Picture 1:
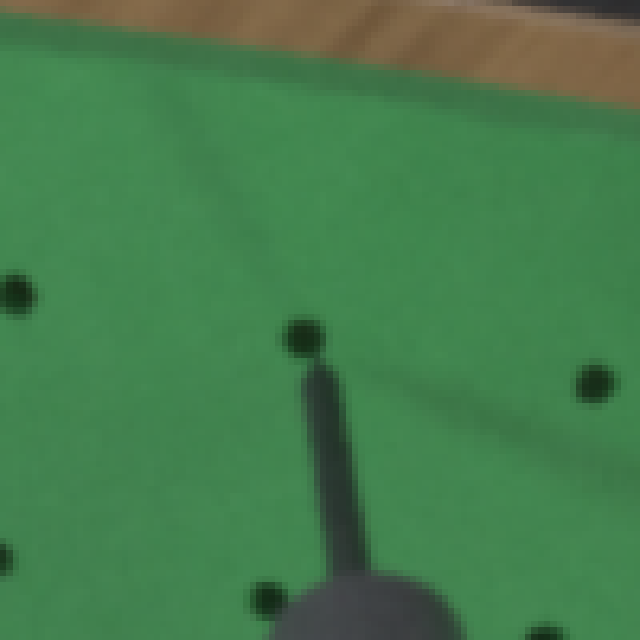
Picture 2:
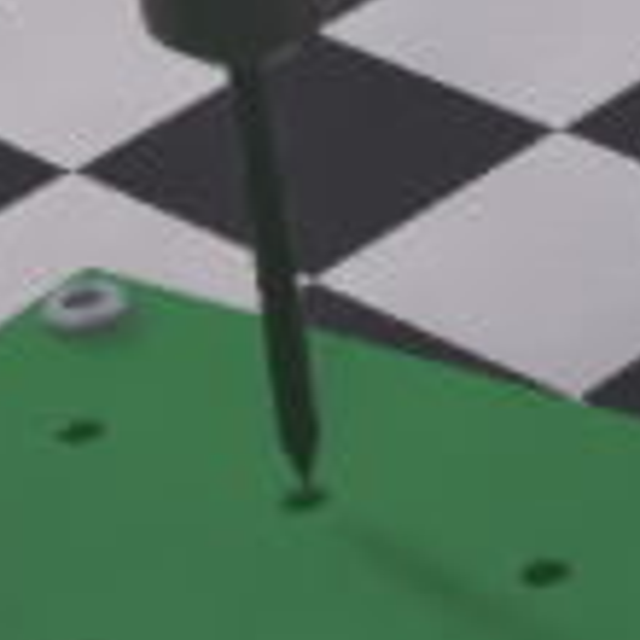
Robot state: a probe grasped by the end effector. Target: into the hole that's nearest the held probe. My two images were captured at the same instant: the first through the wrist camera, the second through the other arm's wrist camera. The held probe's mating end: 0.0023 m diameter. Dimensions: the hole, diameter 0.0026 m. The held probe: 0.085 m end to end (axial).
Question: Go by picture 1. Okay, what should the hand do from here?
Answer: Swing the probe's rear end 10° left and 3° to the near side, pivoting on its tip. Move the probe 1.0 mm left. Then push it straight in.

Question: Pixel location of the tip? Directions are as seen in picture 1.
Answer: (316, 358)

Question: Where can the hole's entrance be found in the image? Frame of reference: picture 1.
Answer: (304, 340)

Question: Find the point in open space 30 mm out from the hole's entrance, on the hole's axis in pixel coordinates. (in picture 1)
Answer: (243, 558)

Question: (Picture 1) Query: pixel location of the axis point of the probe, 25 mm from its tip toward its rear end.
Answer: (352, 582)

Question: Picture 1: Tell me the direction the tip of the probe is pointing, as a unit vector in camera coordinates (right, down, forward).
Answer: [-0.22, -0.56, 0.80]

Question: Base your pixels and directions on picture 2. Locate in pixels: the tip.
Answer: (306, 483)

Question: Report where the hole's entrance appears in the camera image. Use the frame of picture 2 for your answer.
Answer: (304, 497)

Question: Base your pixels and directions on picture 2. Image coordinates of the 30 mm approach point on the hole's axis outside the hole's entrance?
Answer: (196, 10)

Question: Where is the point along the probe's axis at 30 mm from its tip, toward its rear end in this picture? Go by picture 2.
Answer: (243, 36)

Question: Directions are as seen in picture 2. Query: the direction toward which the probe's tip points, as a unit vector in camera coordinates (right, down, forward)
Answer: [0.05, 0.73, 0.68]

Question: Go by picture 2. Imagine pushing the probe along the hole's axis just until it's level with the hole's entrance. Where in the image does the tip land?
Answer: (310, 505)

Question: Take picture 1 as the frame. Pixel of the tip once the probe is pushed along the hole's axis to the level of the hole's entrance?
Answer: (318, 350)

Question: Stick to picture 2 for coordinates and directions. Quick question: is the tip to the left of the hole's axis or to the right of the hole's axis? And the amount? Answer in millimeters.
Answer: right, 0.3 mm
